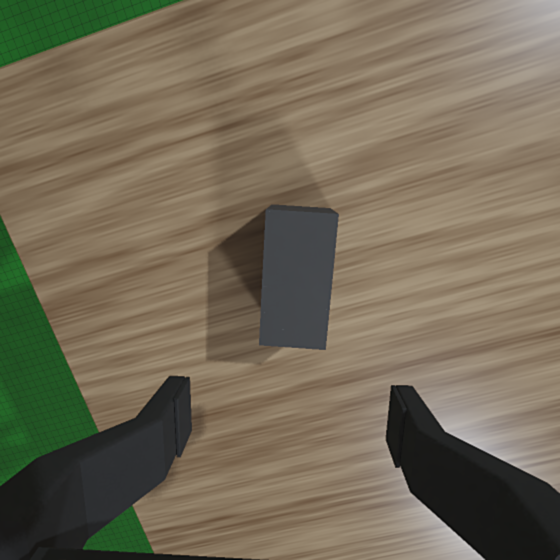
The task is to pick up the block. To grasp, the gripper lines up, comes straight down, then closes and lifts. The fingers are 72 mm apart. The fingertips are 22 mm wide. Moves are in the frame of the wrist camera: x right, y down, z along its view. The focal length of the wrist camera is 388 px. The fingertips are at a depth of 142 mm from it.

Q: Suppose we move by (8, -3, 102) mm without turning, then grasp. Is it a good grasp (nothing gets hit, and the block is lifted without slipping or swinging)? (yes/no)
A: no
